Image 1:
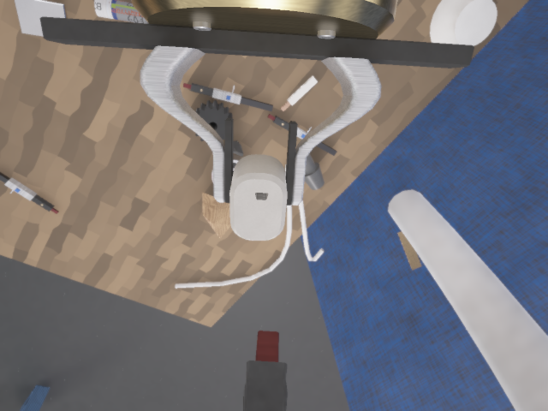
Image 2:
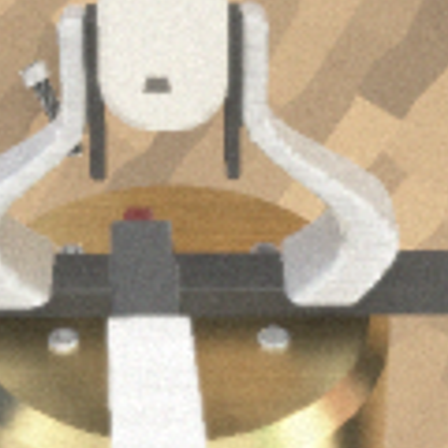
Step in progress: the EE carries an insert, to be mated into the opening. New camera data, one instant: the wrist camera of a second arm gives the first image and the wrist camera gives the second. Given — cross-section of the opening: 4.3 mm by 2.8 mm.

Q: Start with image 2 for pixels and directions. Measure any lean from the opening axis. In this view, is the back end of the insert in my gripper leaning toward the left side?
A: No
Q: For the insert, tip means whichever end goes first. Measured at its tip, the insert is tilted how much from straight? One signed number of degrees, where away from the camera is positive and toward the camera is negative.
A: -2°
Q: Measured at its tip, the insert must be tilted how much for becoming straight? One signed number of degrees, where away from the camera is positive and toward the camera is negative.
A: +2°
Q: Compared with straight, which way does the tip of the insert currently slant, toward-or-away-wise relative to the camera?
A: Toward the camera
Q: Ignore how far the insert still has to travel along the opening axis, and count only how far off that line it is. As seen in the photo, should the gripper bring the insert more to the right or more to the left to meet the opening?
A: It should bring it more to the right.
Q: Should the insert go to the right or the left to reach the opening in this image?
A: The right
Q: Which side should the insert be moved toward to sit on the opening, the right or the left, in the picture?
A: right
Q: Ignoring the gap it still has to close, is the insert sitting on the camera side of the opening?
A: Yes
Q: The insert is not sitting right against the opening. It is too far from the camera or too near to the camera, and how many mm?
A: Too near to the camera, by 1.0 mm.
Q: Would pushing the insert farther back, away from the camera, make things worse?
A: No
